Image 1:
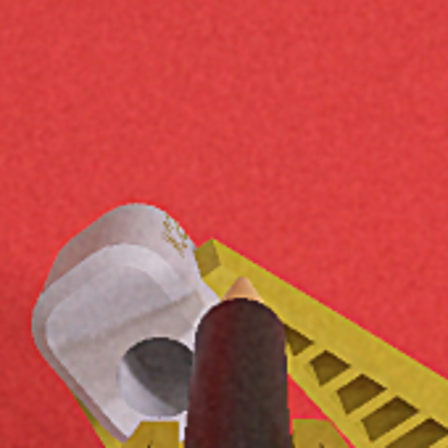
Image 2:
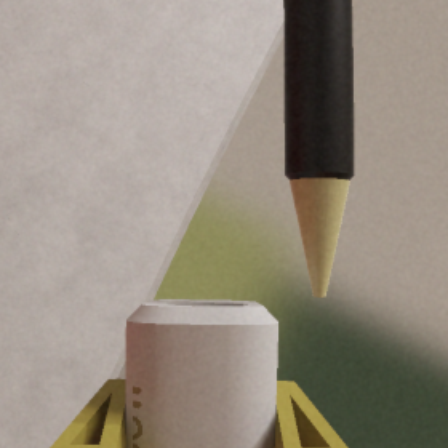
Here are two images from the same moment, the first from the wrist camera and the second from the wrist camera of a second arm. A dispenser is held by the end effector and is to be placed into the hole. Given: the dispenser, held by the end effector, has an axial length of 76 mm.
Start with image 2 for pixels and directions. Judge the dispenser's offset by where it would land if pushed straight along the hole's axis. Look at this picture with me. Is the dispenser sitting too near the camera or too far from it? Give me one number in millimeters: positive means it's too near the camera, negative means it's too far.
-7 mm
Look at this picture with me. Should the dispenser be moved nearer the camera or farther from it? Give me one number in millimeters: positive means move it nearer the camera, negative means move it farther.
+7 mm
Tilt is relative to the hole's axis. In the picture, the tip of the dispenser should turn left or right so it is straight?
left
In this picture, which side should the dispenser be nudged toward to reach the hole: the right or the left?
It should be nudged toward the left.
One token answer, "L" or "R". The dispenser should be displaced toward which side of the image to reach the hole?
L
